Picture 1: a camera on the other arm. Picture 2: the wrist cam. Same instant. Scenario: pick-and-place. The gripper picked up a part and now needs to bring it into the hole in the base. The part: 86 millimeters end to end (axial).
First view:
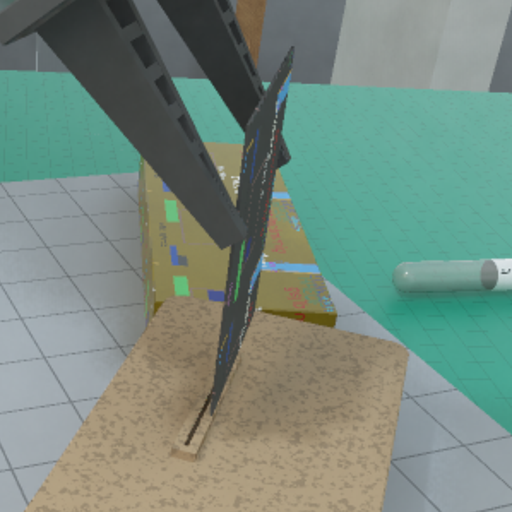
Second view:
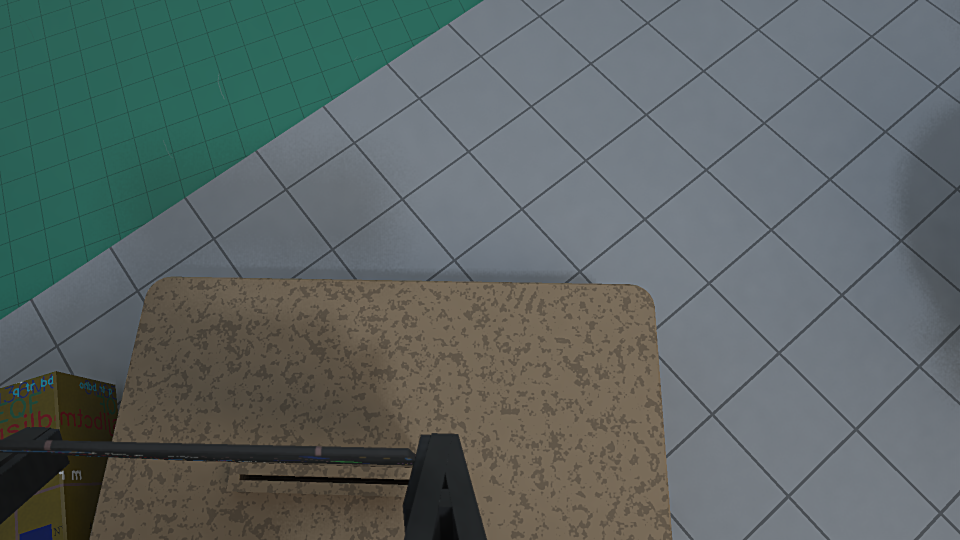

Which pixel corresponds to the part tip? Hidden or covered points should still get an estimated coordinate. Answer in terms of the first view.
(233, 361)
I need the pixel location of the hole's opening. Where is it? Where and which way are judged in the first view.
(210, 395)
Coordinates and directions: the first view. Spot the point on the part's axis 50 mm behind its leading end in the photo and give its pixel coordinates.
(254, 212)
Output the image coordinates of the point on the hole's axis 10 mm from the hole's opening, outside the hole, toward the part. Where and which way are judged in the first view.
(214, 367)
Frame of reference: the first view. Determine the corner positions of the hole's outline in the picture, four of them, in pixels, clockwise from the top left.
(228, 353), (232, 354), (189, 443), (184, 442)
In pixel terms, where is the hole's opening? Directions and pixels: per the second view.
(345, 480)
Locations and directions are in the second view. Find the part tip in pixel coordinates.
(310, 461)
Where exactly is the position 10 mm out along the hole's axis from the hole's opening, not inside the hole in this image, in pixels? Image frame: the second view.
(334, 480)
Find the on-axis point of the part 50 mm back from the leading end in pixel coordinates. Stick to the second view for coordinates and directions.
(246, 456)
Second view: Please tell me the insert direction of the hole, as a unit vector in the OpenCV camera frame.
[0.03, 0.33, 0.94]
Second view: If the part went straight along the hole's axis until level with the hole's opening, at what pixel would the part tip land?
(322, 462)
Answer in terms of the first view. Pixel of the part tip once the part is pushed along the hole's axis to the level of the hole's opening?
(229, 388)
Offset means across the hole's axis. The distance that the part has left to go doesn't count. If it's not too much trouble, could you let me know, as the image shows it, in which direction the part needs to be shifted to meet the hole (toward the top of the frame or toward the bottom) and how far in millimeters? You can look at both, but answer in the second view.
Toward the bottom of the frame, 4 mm
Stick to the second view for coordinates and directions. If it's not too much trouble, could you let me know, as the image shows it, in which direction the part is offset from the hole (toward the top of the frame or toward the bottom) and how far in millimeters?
Toward the top of the frame, 4 mm
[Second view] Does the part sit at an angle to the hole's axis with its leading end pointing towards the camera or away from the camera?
away
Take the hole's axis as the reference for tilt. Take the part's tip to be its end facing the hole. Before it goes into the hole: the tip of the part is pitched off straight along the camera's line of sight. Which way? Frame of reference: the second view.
Away from the lens
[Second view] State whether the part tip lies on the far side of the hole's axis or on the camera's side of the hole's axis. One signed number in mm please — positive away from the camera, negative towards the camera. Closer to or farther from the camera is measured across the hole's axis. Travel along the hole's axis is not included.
6
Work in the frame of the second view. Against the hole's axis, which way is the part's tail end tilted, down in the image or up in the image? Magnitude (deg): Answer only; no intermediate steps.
0 degrees
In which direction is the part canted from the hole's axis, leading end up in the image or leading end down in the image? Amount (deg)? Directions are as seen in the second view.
0 degrees
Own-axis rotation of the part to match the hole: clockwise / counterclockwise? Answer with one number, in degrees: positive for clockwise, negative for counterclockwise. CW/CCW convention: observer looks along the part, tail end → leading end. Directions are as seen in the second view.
1
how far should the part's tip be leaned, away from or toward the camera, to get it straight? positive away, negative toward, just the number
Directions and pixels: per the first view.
-6°
